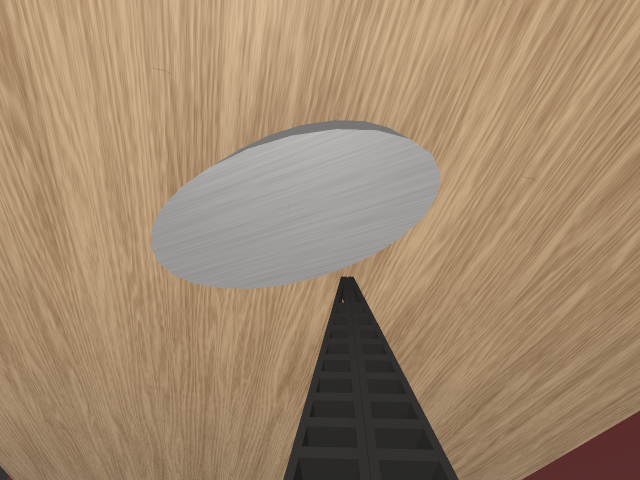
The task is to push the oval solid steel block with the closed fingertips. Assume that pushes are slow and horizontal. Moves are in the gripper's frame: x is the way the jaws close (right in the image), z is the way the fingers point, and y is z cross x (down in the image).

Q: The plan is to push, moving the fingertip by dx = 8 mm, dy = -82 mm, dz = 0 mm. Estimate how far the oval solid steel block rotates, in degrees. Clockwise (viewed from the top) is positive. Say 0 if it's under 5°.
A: -39
